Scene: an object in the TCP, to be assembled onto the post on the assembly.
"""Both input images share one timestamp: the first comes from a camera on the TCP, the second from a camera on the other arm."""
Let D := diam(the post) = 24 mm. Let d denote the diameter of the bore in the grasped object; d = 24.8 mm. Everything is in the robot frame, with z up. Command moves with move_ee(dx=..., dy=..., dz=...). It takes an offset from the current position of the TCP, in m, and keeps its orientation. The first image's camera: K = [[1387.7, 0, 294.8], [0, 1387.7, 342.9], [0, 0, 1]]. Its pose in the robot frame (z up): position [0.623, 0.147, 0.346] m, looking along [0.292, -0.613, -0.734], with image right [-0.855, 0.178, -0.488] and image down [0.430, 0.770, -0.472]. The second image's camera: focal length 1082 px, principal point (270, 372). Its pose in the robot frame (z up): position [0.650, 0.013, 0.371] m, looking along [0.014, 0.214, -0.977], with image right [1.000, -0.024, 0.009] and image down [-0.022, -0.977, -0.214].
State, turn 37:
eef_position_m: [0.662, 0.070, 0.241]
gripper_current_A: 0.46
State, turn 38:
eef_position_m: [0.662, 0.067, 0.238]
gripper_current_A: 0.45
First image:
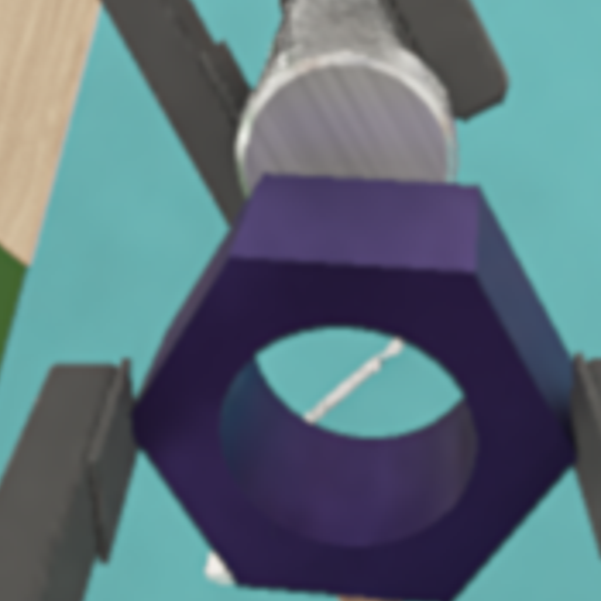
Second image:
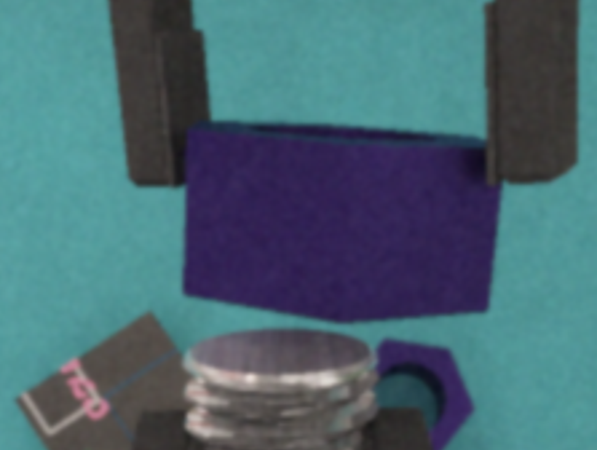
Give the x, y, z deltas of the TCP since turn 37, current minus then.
[0.000, -0.003, -0.003]

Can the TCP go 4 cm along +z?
move_ee(dx=0.000, dy=0.000, dz=0.040)
